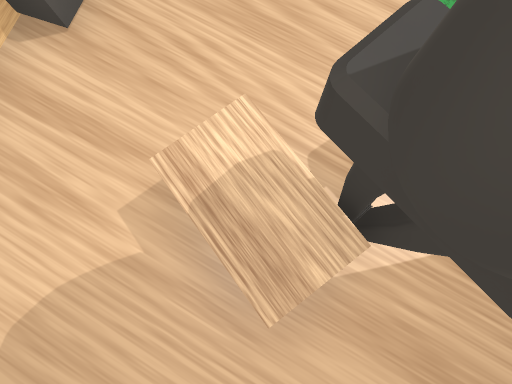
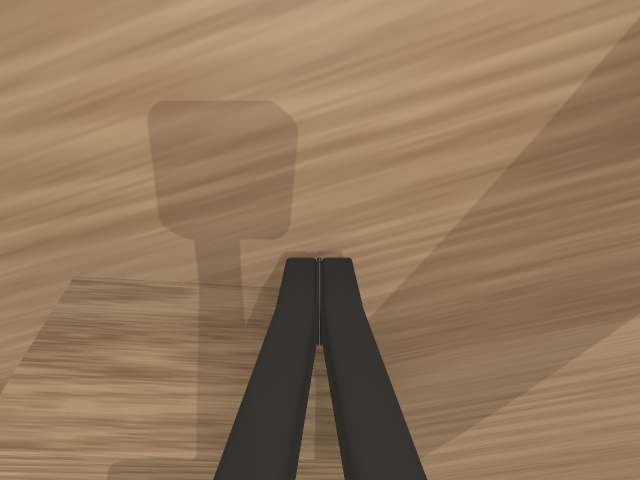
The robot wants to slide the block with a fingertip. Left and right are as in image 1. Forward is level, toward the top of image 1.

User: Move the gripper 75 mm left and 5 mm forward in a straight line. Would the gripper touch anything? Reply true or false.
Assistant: true
